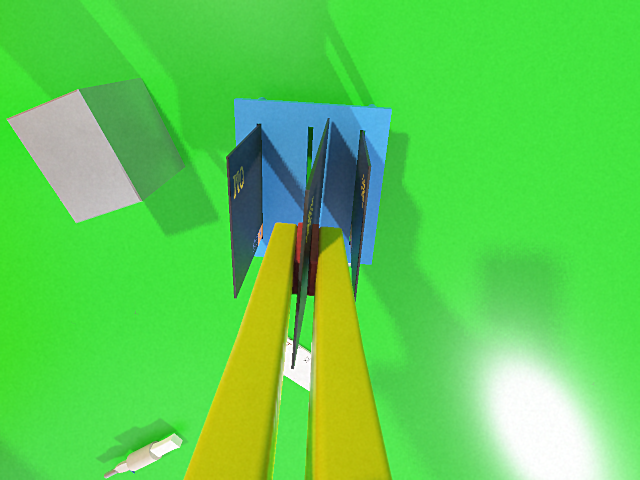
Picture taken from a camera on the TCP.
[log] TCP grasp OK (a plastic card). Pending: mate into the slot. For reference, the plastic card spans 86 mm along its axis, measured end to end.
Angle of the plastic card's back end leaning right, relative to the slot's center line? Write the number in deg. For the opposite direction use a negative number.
-1
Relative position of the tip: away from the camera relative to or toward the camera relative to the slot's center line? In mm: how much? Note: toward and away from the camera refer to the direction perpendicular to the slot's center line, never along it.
6.3 mm toward
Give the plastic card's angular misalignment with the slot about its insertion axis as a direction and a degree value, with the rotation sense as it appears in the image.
clockwise 2 deg
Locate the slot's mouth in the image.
(308, 188)
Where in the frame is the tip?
(322, 180)
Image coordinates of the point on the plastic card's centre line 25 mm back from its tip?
(318, 201)
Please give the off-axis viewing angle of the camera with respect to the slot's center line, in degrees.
20
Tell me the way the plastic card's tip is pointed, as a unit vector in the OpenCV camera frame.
[0.07, -0.46, 0.89]
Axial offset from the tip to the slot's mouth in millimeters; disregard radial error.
3.4 mm
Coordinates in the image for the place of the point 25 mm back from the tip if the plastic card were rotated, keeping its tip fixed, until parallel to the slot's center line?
(319, 200)
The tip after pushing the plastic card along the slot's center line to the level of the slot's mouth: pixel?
(322, 177)
